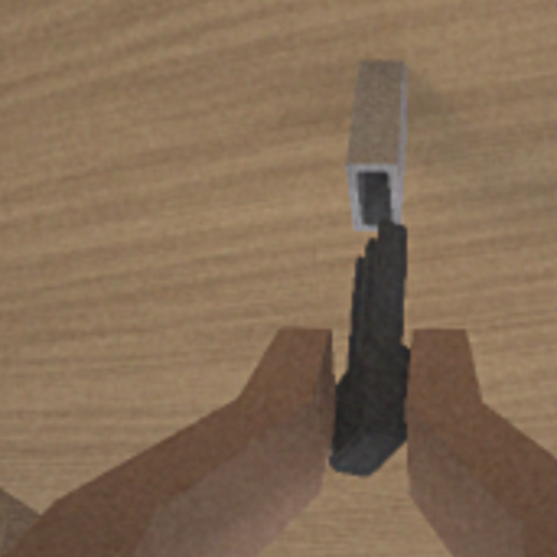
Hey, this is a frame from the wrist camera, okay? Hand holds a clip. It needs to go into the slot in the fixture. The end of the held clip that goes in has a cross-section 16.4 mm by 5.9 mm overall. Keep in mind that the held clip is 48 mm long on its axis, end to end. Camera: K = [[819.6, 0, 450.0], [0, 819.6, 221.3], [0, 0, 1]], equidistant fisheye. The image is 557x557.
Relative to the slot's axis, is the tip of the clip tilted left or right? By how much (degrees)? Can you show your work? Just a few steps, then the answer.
Tip at (381, 243)
30 mm back along its center line: (372, 368)
If it were straight, that would be at (372, 368)
The difference has a component of 0.0 px right
At about 5.4 px/mm, that's 0.0 / 5.4 = 0.0 mm
Its rear end leans asin(0.0 / 30) = 0° that way
Answer: 0 degrees
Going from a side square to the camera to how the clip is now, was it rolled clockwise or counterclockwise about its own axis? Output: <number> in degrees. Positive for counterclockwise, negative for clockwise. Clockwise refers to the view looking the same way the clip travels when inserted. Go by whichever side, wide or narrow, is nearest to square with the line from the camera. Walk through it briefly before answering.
Across its tip, its midline runs from (367, 239) to (394, 247)
Square to the camera, that would run from (367, 242) to (395, 244)
So it's rolled about 19° clockwise
Answer: -19
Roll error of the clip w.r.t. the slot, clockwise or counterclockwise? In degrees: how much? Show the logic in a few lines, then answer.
Across its tip, its midline runs from (367, 239) to (394, 247)
Matched to the slot, that would run from (367, 243) to (395, 243)
So it's rolled about 25° clockwise
Answer: 25 degrees clockwise
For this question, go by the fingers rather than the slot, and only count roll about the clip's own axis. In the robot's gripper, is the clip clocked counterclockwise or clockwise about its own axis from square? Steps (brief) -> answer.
Across its tip, its midline runs from (367, 239) to (394, 247)
Square in the fingers, that would run from (367, 243) to (395, 243)
So it's rolled about 25° clockwise
Answer: clockwise
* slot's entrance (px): (374, 199)
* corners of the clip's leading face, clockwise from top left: (381, 218), (408, 226), (381, 267), (355, 260)
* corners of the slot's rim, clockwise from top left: (355, 171), (388, 170), (393, 225), (361, 225)
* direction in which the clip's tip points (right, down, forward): [0.00, -0.75, 0.66]
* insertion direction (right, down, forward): [0.00, -0.75, 0.66]
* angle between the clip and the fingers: 30 degrees
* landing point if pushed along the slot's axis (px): (384, 193)
